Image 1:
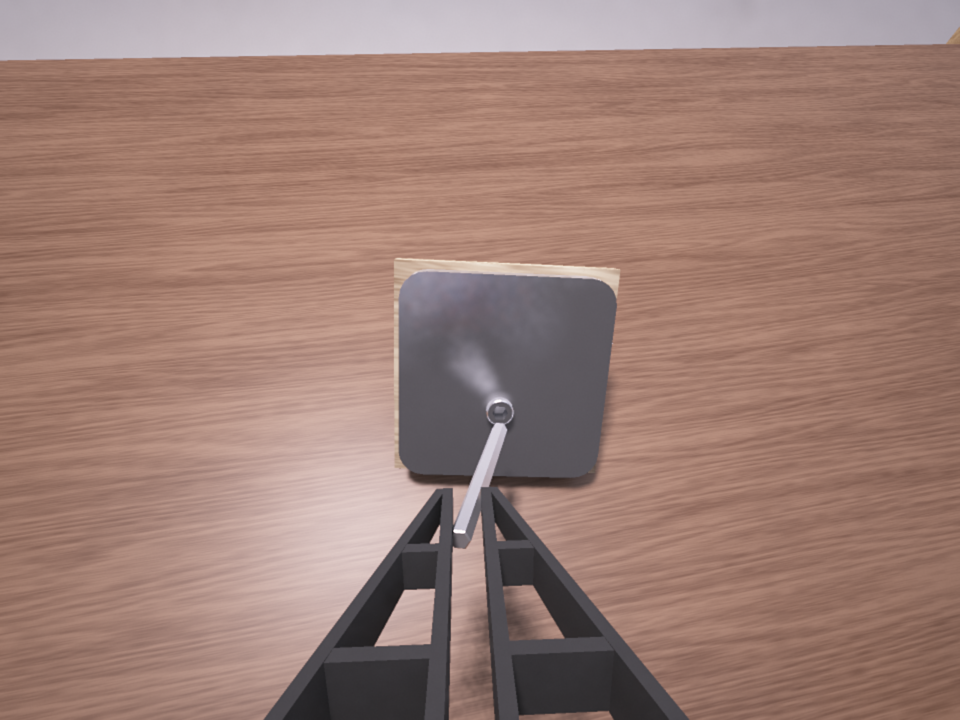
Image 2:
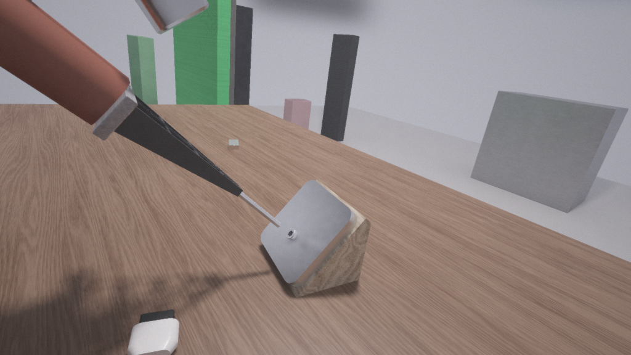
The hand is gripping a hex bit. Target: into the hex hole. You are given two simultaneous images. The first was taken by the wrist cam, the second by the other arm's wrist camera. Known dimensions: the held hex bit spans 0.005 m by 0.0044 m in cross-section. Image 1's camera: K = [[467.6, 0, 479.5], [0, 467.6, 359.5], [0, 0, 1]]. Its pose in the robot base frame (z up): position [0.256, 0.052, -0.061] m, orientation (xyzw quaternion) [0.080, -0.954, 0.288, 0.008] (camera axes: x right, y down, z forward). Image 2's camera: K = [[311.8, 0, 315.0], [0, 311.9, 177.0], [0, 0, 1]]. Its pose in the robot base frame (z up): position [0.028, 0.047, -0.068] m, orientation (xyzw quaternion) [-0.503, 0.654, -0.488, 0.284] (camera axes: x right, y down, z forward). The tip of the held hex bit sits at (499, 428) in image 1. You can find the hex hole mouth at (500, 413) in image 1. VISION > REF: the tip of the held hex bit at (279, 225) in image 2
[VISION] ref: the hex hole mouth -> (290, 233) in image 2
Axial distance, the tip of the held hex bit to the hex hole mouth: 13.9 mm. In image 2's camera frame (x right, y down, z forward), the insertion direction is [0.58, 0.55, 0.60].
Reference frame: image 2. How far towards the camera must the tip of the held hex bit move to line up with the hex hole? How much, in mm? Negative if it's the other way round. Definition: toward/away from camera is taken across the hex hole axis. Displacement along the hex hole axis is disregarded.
1.2
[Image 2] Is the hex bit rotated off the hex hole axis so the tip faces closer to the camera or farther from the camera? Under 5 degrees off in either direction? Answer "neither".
Closer
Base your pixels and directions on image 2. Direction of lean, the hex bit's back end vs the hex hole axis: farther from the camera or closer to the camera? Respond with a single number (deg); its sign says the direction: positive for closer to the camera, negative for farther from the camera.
-12
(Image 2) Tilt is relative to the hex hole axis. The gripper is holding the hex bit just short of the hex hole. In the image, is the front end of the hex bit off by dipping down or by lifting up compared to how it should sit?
down
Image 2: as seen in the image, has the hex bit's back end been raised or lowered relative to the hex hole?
it's been raised.
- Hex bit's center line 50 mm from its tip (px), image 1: (470, 510)
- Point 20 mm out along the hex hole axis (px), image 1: (505, 436)
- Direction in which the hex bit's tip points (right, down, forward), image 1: [0.18, -0.24, 0.95]
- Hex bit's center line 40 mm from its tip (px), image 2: (243, 196)
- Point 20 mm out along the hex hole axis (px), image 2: (275, 222)
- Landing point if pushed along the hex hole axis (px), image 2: (289, 232)
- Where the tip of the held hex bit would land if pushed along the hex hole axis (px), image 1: (496, 413)
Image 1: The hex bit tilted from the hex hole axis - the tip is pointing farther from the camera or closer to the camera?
Farther
